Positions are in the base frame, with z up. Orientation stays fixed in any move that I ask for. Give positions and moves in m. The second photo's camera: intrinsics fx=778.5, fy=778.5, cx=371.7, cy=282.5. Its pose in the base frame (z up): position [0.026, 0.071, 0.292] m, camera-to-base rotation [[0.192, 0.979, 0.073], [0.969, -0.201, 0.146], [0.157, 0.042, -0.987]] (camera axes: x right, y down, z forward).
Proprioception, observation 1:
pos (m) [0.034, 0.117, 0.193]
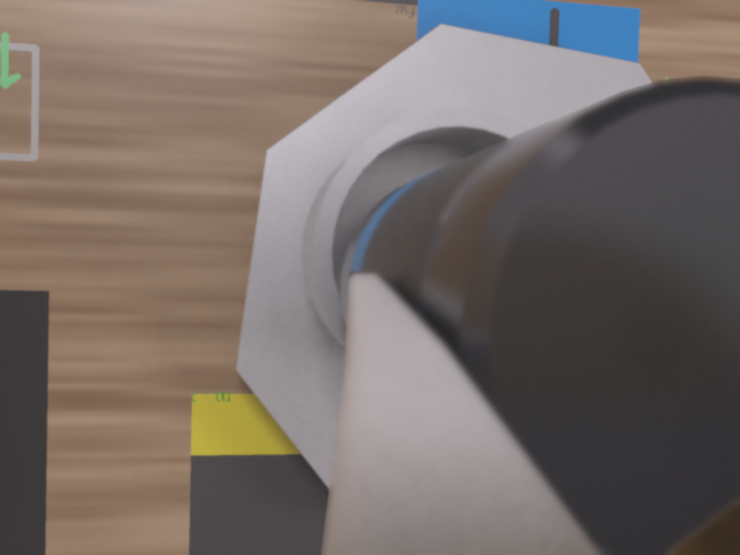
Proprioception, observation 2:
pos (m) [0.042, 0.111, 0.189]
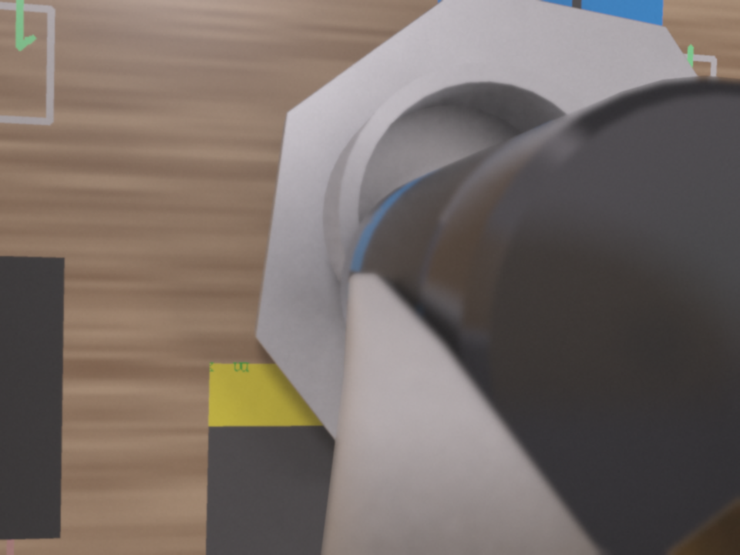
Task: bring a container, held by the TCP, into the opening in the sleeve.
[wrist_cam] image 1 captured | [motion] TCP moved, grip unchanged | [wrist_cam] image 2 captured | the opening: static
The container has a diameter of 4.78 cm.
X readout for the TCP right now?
0.042 m

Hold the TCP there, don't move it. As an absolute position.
[0.042, 0.111, 0.189]

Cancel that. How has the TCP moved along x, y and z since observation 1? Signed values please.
[0.008, -0.006, -0.004]
